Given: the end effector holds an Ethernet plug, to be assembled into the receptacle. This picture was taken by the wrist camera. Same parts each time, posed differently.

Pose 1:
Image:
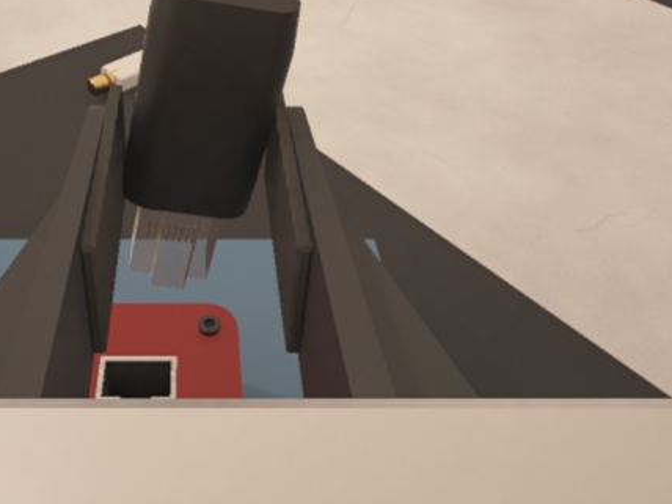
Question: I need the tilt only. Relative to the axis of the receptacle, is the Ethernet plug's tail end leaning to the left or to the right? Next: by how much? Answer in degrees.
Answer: right, 10.3°

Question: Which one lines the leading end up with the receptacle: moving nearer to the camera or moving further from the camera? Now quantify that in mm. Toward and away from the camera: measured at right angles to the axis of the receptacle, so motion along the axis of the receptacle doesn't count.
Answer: further, 0.7 mm
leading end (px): (168, 259)

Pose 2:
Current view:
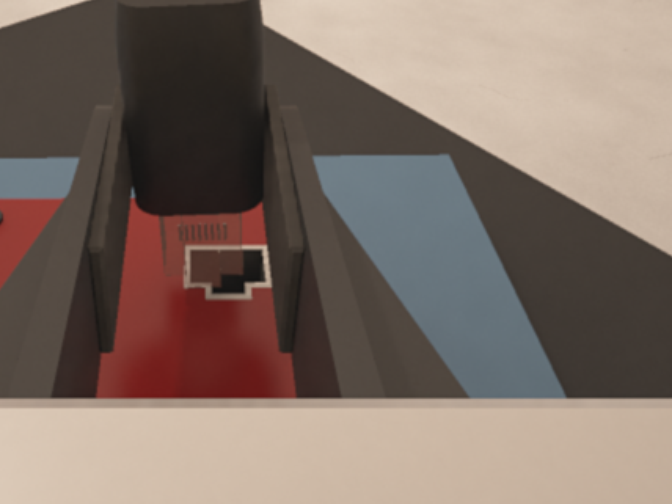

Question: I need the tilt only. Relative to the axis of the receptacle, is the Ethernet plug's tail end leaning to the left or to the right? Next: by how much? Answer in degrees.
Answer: left, 2.1°

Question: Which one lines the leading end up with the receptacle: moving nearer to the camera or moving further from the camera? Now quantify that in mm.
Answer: further, 3.2 mm
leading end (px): (203, 258)

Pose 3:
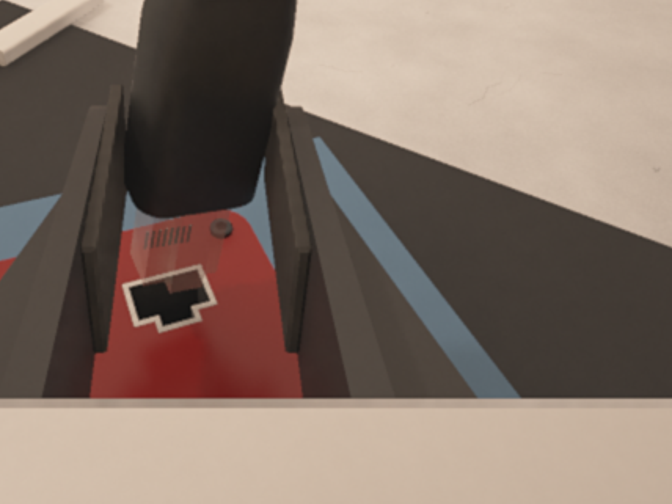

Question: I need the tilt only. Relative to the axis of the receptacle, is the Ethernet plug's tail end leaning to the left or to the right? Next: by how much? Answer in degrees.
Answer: right, 9.3°

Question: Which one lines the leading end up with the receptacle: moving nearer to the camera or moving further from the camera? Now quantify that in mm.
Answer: further, 3.0 mm
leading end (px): (173, 263)

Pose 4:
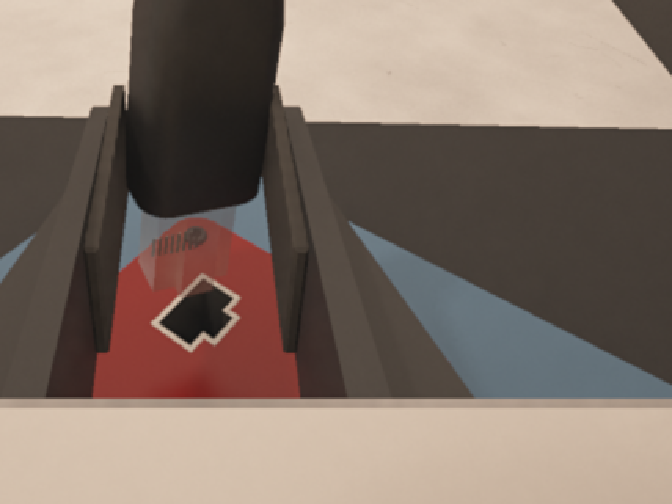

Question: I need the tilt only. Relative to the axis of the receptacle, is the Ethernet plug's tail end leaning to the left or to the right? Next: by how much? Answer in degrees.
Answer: right, 5.2°

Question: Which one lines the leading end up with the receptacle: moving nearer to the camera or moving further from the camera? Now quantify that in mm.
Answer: further, 5.6 mm
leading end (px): (182, 269)

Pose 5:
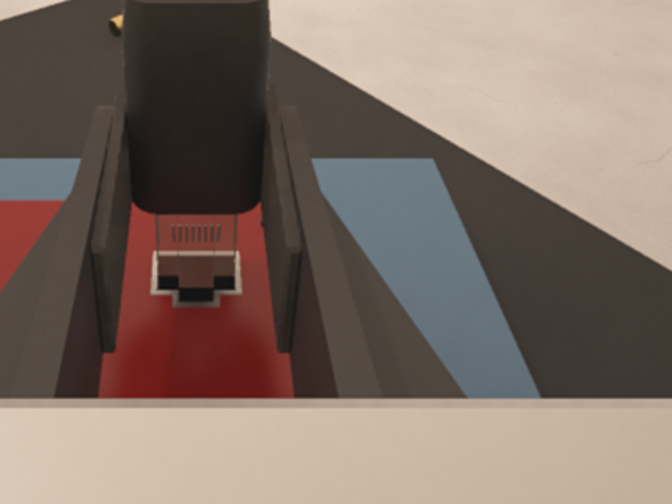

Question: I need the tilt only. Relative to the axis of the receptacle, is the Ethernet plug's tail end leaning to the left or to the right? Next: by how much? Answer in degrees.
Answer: 0.0°

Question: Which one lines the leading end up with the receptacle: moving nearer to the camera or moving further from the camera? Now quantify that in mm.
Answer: 0.0 mm
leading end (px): (196, 259)

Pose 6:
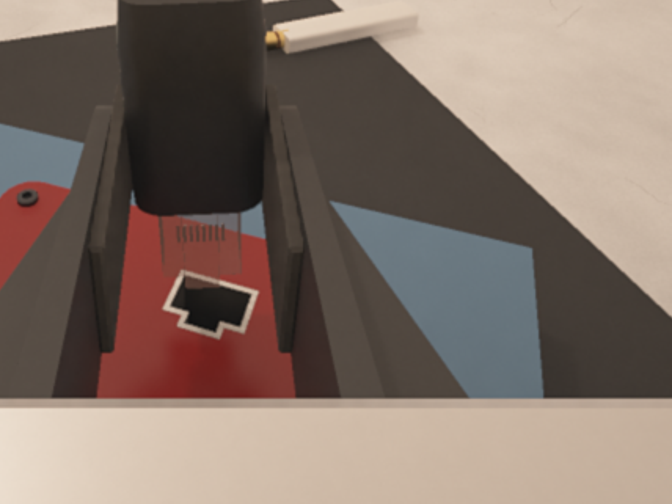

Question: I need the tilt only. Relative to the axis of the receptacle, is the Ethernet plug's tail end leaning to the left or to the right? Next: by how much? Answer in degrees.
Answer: left, 2.1°

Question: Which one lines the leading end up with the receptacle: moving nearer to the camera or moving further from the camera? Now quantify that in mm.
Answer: further, 1.6 mm
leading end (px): (201, 259)

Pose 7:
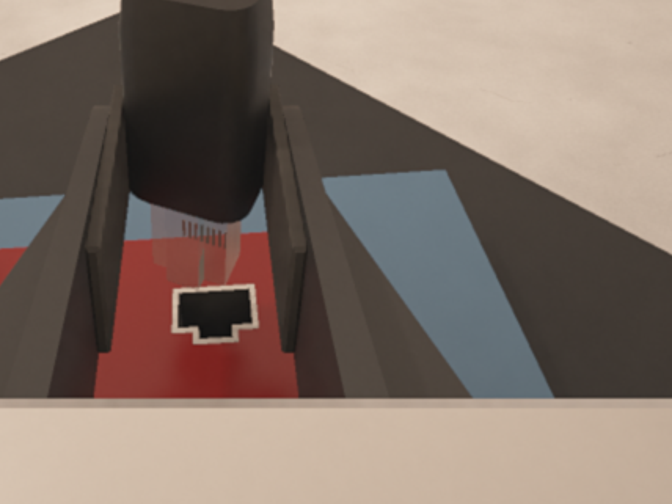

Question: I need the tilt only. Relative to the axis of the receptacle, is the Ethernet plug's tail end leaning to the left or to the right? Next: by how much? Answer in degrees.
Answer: right, 4.5°

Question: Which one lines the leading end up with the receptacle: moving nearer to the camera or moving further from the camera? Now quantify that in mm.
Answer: further, 0.3 mm
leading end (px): (196, 259)

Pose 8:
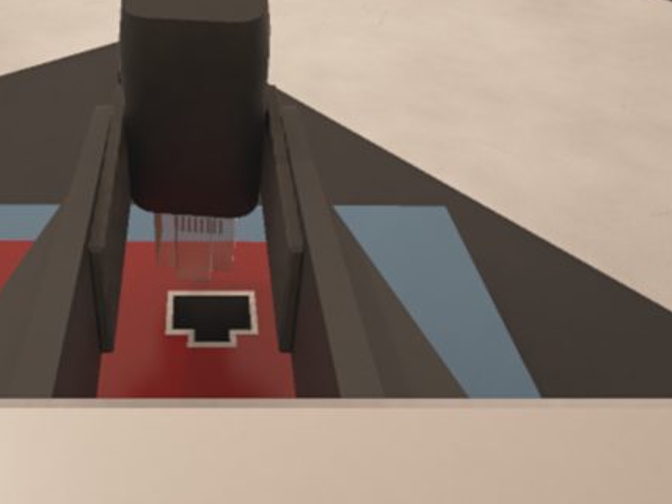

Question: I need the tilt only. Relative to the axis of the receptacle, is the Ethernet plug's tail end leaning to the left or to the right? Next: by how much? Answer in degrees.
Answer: left, 0.1°

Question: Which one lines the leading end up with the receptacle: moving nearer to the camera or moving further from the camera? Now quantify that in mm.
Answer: nearer, 5.3 mm
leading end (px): (196, 251)
